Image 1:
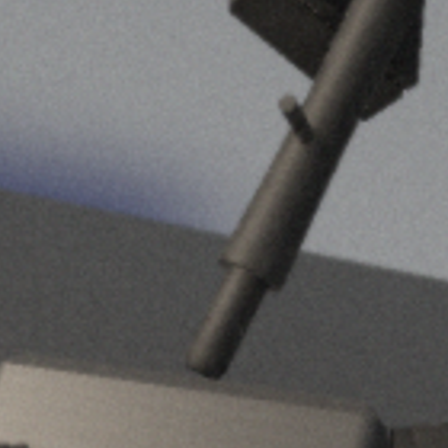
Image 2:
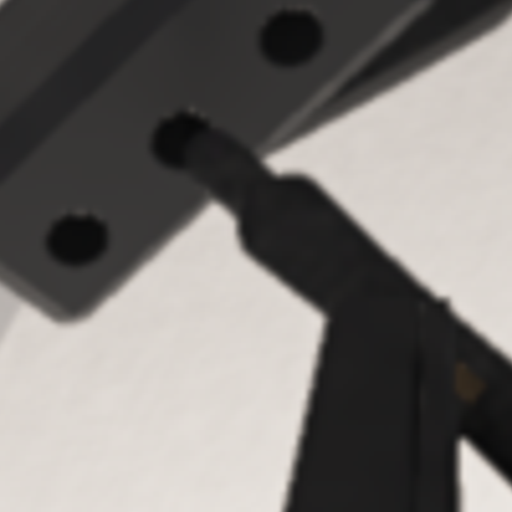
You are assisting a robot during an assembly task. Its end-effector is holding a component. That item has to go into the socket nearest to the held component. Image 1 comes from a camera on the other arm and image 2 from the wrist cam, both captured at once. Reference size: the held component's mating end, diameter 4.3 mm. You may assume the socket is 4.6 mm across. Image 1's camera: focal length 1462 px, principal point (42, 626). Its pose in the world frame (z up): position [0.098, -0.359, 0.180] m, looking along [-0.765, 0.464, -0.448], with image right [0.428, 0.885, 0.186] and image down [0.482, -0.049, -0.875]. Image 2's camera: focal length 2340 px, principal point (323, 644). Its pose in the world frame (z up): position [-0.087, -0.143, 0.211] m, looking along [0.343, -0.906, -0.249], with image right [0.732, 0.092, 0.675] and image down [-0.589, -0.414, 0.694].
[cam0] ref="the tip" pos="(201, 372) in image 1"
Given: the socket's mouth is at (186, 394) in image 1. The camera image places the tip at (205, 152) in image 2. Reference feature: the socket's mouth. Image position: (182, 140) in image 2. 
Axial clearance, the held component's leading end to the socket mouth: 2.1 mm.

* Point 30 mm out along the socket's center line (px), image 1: (264, 122)
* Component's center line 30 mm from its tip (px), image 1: (344, 86)
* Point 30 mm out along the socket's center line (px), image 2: (274, 396)
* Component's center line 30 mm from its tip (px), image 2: (443, 360)
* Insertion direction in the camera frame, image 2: [-0.23, -0.68, 0.70]
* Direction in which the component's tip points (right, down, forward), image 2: [-0.52, -0.56, 0.64]
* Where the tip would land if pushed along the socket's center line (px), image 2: (199, 136)
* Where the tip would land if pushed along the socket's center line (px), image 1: (195, 393)
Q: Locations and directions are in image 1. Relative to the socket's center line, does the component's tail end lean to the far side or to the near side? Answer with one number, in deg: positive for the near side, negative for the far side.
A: 15
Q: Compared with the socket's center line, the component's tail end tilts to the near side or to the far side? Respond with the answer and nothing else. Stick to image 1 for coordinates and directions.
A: Near side
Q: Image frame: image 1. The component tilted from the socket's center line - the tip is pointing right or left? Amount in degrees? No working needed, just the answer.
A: Left, 11 deg
